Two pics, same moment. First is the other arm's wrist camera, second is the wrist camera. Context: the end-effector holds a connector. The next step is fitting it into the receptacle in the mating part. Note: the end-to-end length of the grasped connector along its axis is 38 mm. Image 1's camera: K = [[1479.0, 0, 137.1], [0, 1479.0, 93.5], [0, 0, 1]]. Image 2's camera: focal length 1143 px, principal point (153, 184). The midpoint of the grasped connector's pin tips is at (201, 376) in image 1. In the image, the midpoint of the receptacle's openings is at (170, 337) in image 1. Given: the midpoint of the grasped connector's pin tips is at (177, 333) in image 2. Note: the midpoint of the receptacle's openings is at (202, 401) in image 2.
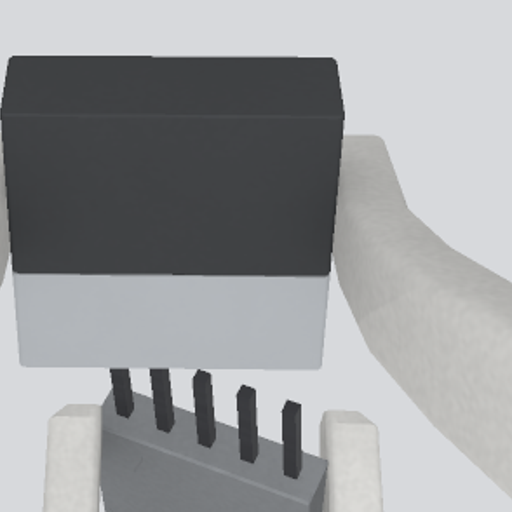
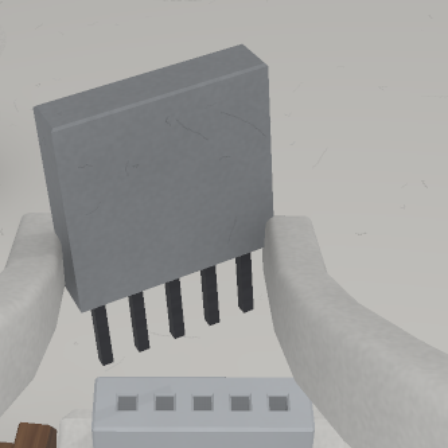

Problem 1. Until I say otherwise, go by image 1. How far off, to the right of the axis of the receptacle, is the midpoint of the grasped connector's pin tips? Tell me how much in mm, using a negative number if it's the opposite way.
+3.3
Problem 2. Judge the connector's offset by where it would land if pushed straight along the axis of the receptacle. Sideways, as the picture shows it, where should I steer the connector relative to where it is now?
Further left
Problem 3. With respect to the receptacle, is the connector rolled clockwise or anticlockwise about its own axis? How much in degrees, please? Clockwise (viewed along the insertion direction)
25° anticlockwise
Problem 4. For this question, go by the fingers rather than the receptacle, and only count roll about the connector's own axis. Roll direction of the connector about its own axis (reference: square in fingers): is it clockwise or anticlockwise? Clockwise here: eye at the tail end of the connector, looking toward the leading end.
anticlockwise
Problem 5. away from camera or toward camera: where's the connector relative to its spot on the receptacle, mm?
away from camera, 3.8 mm
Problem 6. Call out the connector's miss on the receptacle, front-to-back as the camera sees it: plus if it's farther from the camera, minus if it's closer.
+3.8 mm
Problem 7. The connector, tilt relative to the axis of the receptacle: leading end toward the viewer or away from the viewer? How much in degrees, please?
6° toward
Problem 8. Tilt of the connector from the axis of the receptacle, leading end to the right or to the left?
left
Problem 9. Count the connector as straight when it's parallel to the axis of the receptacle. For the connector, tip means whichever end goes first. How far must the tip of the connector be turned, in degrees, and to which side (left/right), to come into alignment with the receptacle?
4 degrees, right
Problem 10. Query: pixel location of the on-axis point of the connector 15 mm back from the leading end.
(208, 459)
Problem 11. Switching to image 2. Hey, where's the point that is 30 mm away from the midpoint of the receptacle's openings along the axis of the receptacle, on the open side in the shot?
(205, 240)
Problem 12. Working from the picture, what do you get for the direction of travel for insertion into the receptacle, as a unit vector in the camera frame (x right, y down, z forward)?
[0.02, 0.75, 0.66]
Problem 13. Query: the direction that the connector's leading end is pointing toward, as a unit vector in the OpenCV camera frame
[0.09, 0.81, 0.57]
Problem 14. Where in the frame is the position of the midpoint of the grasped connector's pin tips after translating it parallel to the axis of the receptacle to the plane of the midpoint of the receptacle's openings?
(177, 379)
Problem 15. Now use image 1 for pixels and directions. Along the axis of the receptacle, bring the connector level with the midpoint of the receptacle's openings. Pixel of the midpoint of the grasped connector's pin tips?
(203, 311)
